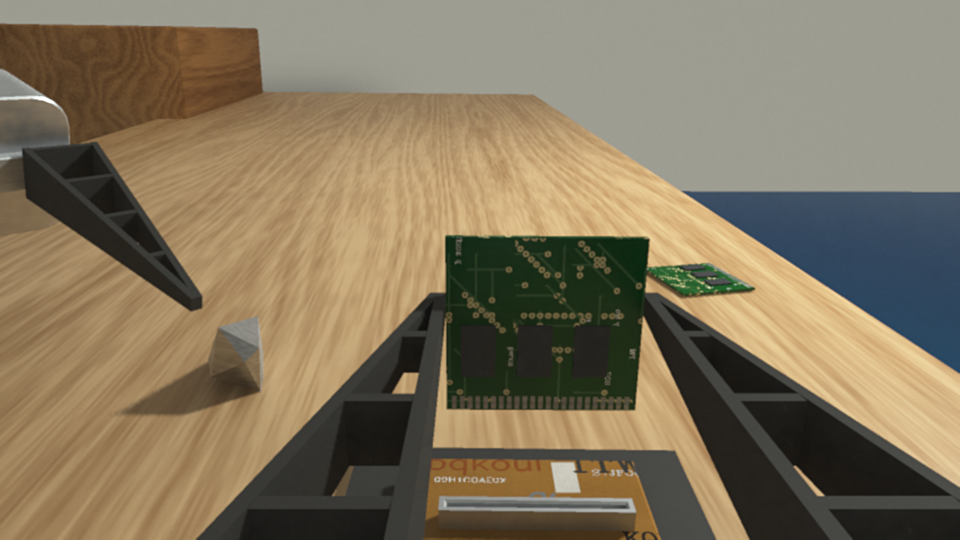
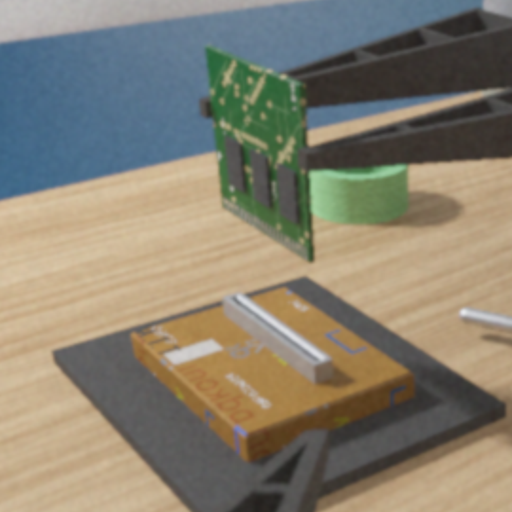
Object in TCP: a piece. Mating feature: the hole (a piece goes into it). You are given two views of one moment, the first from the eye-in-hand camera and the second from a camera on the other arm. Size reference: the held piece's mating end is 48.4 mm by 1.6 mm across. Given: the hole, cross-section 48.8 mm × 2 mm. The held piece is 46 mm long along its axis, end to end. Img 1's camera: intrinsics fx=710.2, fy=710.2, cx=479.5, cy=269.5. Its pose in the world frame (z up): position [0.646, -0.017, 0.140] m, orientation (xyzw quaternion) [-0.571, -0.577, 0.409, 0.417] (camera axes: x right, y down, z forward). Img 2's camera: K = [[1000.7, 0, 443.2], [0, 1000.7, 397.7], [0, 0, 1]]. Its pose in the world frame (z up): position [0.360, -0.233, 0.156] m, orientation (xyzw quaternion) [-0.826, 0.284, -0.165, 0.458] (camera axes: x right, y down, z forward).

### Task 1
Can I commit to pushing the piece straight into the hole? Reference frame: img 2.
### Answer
Yes. It's lined up and straight, so guide it straight in.
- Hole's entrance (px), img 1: [536, 504]
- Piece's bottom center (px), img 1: [540, 409]
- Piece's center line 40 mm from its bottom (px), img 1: [546, 261]
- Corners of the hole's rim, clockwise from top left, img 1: [447, 500], [625, 502], [626, 507], [446, 505]
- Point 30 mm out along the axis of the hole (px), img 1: [541, 405]
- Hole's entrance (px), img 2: [274, 326]
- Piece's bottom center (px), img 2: [266, 233]
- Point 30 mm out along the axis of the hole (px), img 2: [266, 230]
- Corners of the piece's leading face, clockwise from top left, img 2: [222, 208], [227, 207], [314, 261], [309, 263]
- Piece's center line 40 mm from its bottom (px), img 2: [253, 87]
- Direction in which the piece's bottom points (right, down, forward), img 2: [-0.02, 0.85, 0.53]
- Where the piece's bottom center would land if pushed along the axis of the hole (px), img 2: [274, 326]
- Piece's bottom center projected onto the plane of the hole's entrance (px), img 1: [536, 503]
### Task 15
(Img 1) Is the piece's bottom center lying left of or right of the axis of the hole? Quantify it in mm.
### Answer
Left, 0.1 mm
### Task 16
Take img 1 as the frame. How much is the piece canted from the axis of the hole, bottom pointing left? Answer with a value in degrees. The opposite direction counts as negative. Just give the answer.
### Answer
-0.4
